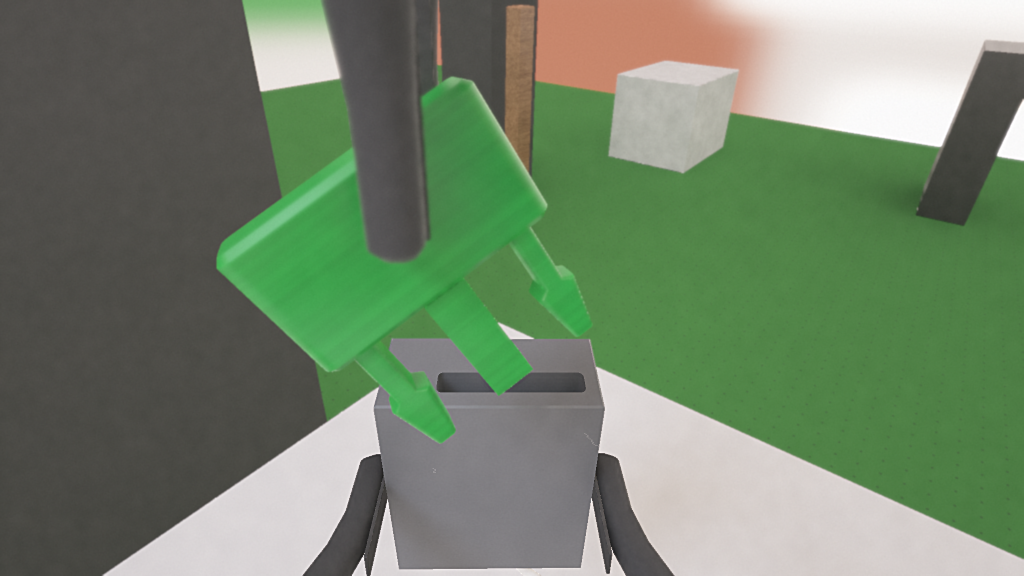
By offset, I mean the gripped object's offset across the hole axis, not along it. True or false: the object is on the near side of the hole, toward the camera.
True
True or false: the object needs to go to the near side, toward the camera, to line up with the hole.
False
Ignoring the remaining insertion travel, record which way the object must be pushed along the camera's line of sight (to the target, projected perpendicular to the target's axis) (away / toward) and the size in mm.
Away, 32.1 mm
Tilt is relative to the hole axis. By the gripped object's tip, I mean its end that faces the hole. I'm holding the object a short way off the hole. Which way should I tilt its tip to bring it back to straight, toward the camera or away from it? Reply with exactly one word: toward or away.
toward
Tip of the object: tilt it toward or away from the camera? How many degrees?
Toward, 3°
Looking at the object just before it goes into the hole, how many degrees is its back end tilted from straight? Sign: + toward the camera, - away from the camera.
+3°
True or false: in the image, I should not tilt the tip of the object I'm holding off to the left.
False
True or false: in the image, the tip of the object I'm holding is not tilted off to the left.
True
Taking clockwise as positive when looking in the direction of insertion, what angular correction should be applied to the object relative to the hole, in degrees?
22°
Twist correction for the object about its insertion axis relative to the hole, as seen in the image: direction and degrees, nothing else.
clockwise 22°
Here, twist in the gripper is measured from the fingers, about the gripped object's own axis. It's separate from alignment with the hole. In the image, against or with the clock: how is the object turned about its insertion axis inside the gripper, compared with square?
against the clock
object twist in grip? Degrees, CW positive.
-21°
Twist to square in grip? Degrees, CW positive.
+21°
